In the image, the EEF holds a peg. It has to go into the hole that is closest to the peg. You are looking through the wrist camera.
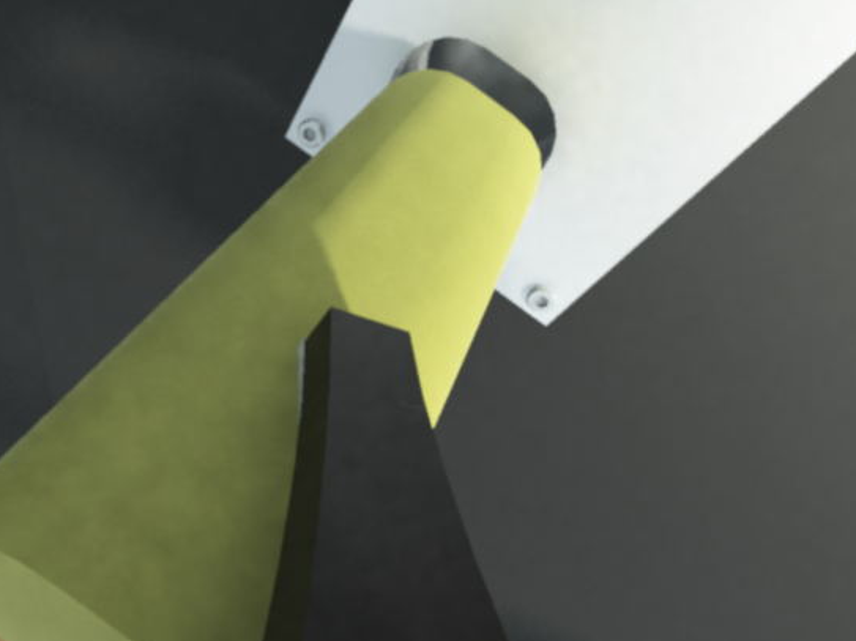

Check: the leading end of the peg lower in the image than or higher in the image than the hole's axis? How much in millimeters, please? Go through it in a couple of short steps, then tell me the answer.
Tip at [450, 153], hole at [467, 121]
Gap along the axis ≈ 11.0 mm
Pushed straight in, it lands at [464, 134]
Its miss has a component of 13.4 px down in the image
Scale that way ≈ 5.04 px/mm
Offset = 13.4 / 5.04 = 2.7 mm
Final answer: Lower, 2.7 mm
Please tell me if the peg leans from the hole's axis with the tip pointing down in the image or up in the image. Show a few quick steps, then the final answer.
Tip at [450, 153]
50 mm back along its center line: [347, 301]
If it were straight, that would be at [352, 286]
The difference has a component of 16.1 px down in the image
At about 6.16 px/mm, that's 16.1 / 6.16 = 2.6 mm
Its back end leans asin(2.6 / 50) = 3° that way, so its tip points up in the image
Final answer: Up
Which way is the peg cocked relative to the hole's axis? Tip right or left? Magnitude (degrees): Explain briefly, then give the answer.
Tip at [450, 153]
50 mm back along its center line: [347, 301]
If it were straight, that would be at [352, 286]
The difference has a component of 3.9 px left
At about 7.11 px/mm, that's 3.9 / 7.11 = 0.5 mm
Its back end leans asin(0.5 / 50) = 1° that way, so its tip points right
Final answer: Right, 1 deg
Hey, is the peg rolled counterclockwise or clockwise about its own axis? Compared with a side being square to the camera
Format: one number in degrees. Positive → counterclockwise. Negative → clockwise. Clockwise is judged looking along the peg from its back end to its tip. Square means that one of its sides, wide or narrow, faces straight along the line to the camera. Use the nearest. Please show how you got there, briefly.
Across its tip, its midline runs from [377, 99] to [523, 208]
Square to the camera, that would run from [375, 103] to [525, 205]
So it's rolled about 3° clockwise
Final answer: -3
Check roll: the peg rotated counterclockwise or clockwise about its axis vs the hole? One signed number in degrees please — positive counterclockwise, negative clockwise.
-1
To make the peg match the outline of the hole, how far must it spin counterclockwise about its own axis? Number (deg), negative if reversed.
1
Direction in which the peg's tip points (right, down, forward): [0.44, -0.60, 0.67]
